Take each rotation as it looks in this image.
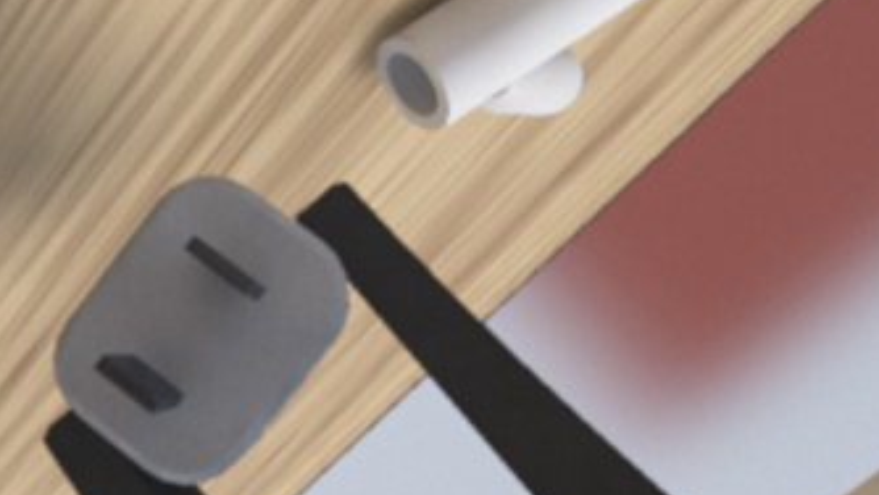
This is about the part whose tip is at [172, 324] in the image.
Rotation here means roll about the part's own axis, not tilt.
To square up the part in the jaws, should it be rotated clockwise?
Yes
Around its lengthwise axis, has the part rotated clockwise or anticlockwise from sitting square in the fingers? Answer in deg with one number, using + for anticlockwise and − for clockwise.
+13
